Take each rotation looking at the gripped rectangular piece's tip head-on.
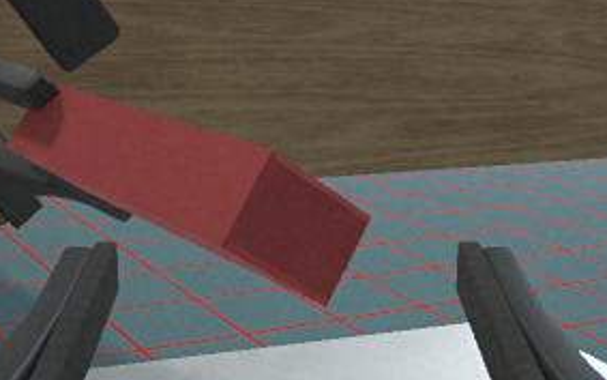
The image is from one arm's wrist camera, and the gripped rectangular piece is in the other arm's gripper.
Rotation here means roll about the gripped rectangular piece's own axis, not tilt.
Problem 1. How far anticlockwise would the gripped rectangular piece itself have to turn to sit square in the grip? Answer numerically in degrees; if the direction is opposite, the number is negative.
-19.3
